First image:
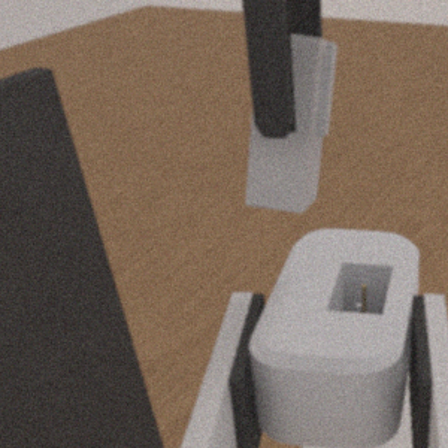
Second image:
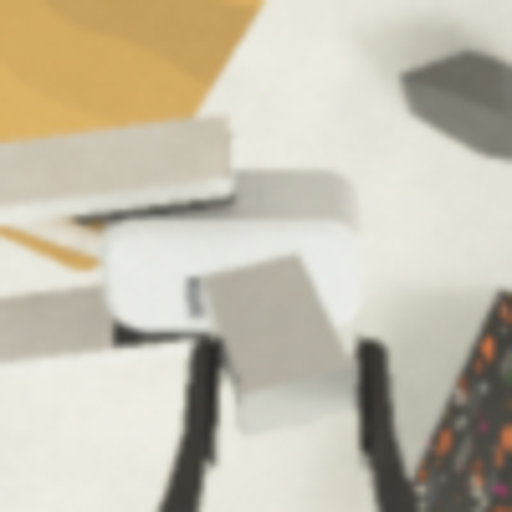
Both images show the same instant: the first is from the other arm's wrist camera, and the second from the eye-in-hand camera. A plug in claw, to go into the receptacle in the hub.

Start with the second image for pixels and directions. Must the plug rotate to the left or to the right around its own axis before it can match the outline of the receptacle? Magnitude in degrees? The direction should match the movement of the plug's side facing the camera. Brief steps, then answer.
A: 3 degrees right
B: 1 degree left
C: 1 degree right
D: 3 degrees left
Across its tip, its midline runs from [202, 295] to [299, 271]
Matched to the receptacle, that would run from [201, 293] to [299, 273]
So it's rolled about 3° to the left
Answer: A

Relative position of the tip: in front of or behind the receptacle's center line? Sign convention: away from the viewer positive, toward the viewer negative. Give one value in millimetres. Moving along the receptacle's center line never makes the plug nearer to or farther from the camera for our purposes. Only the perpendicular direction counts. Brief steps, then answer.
The second image: tip at [251, 283], receptacle at [231, 298]
The first image: tip at [282, 202], receptacle at [361, 287]
Let g be the gap along the axis, d the offset away from the second image's camera, and s the offset to the right in the second image
s ≈ 2.9 mm
In the second image it looks -2.4 mm out along the axis: 0.64 g + 0.77 d - 0.01 s = -2.4
In the first image it looks 13.3 mm out along the axis: 0.86 g - 0.11 d + 0.5 s = 13.3
Solving: g = 12.1 mm, d = -13.1 mm
Answer: -13.1

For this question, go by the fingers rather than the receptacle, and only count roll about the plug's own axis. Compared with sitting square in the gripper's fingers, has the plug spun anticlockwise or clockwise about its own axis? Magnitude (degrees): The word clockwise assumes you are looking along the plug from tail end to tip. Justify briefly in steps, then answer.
Across its tip, its midline runs from [202, 295] to [299, 271]
Square in the fingers, that would run from [201, 293] to [299, 273]
So it's rolled about 2° anticlockwise
Answer: Anticlockwise, 2 degrees

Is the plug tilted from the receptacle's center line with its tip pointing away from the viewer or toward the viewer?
Toward
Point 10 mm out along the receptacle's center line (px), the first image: [360, 230]
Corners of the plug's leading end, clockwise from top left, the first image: [245, 205], [265, 193], [316, 200], [302, 213]
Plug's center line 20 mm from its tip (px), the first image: [294, 67]
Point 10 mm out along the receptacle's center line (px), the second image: [229, 339]
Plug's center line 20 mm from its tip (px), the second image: [291, 380]
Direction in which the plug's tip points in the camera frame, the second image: [-0.30, -0.70, 0.65]
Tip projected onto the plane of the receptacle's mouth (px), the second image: [253, 234]
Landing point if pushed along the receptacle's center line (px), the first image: [288, 270]

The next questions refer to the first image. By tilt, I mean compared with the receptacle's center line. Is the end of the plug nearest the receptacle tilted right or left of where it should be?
left

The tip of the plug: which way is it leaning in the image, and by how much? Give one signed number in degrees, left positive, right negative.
8°
